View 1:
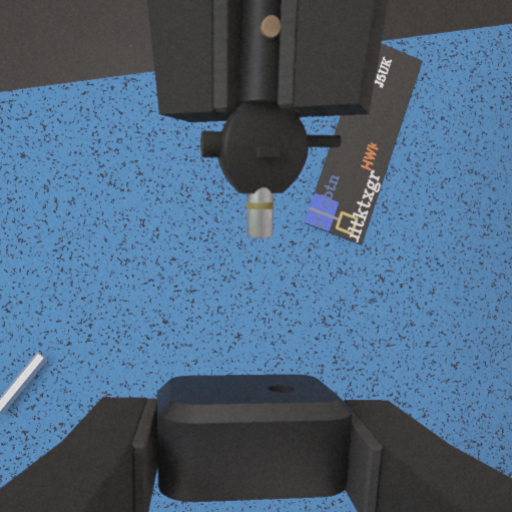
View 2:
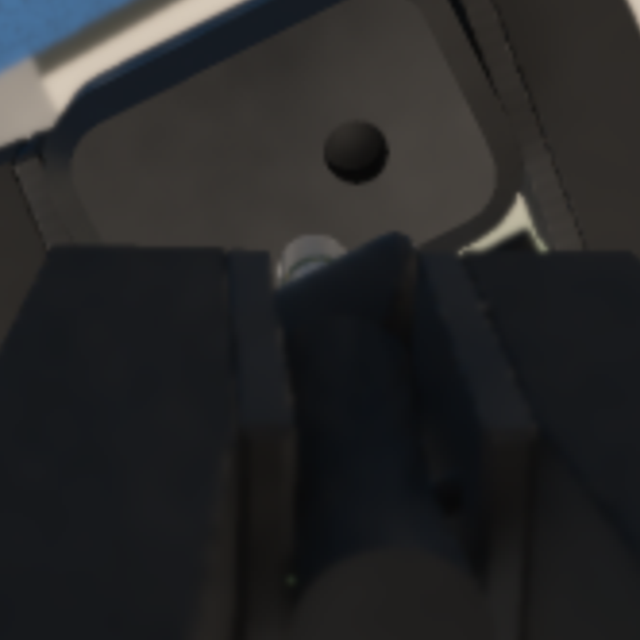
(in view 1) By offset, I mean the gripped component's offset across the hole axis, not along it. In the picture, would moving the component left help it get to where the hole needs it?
No
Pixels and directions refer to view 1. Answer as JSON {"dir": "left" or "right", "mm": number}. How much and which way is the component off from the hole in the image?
{"dir": "left", "mm": 4.9}
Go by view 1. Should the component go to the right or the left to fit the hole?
It should go to the right.
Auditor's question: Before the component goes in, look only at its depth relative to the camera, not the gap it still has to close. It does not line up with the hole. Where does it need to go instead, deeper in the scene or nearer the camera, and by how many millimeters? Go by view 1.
Deeper in the scene, 2.0 mm
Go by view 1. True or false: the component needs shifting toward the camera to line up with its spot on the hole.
False
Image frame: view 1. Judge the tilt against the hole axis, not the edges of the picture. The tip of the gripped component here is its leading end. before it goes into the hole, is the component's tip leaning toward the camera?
no
